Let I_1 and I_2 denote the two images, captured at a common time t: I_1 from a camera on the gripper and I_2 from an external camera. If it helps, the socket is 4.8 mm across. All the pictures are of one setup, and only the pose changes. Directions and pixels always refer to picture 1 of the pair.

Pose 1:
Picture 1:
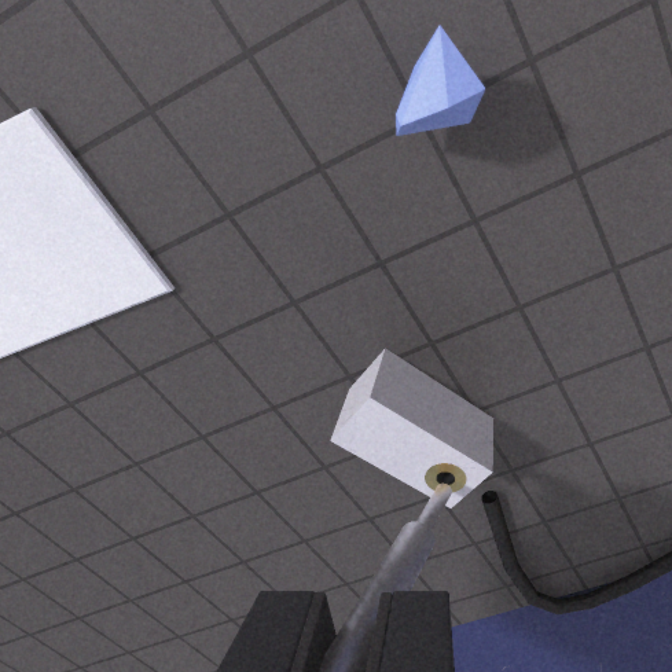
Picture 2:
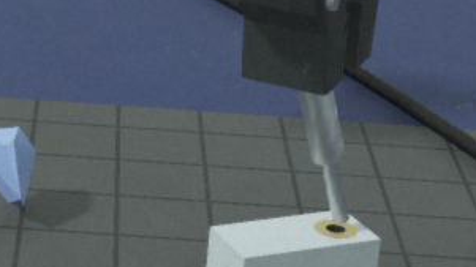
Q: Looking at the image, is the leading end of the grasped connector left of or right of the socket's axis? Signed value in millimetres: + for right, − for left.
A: 0

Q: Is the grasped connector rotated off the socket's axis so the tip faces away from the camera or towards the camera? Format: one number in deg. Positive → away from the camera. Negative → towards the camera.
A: 10

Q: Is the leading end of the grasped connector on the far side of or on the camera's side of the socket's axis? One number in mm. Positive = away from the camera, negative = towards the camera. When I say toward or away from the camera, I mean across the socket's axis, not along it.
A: 1
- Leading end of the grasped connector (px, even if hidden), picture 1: (445, 488)

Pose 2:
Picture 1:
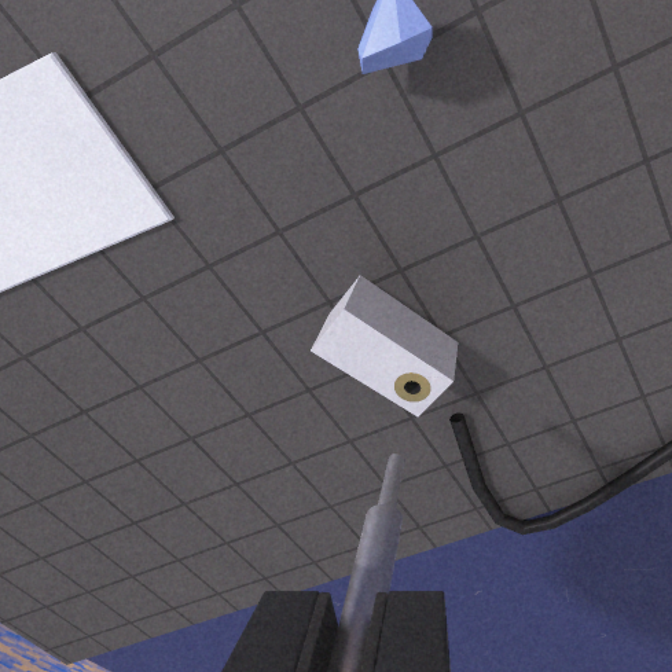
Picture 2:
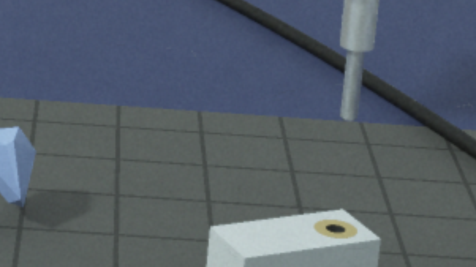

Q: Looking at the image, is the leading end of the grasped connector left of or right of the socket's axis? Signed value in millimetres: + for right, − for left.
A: 0

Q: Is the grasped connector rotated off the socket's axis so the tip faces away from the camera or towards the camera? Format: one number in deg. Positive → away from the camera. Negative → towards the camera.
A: 0

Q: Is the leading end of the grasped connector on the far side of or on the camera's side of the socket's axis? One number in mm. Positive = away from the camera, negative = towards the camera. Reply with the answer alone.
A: 0
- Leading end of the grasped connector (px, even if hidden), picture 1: (397, 457)
